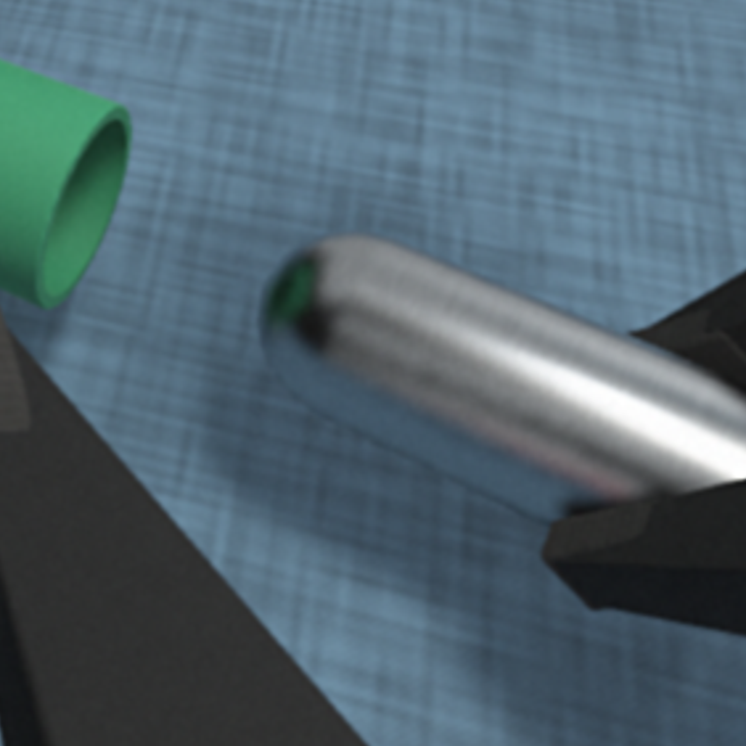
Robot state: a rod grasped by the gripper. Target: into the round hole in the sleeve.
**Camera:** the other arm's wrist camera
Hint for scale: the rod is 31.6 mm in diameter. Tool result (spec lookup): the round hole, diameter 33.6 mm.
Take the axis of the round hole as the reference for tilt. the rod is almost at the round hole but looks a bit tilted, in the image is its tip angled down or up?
its tip is angled up.
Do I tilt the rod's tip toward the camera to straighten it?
Yes.
